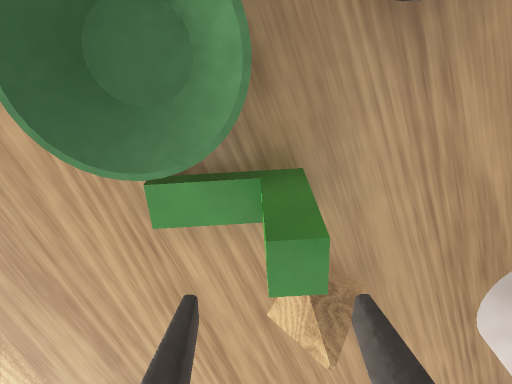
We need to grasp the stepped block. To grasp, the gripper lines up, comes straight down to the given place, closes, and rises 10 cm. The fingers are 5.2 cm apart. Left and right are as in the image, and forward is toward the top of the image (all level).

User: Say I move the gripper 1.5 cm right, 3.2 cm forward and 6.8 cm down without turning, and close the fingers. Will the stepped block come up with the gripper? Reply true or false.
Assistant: false

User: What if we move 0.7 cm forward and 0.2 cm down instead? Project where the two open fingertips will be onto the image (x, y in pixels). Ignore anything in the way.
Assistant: (197, 287) and (353, 286)

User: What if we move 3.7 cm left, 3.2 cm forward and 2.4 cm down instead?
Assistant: (96, 193) and (243, 193)

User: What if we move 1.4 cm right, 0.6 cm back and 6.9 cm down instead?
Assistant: (242, 219) and (341, 219)

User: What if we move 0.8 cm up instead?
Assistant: (195, 327) and (360, 326)

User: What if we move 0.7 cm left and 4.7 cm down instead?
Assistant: (195, 233) and (309, 233)

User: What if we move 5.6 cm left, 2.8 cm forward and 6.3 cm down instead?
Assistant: (89, 164) and (202, 165)

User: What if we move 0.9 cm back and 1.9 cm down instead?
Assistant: (206, 291) and (337, 290)
